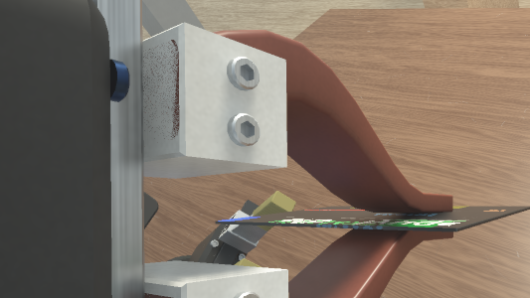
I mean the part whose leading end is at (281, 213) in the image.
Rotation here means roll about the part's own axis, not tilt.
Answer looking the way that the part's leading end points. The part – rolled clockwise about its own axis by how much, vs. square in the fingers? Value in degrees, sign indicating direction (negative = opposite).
-6
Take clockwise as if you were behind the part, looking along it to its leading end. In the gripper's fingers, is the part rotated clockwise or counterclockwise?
Counterclockwise
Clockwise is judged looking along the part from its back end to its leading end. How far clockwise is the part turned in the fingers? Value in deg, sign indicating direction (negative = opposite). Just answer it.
-6
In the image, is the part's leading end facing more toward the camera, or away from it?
Away
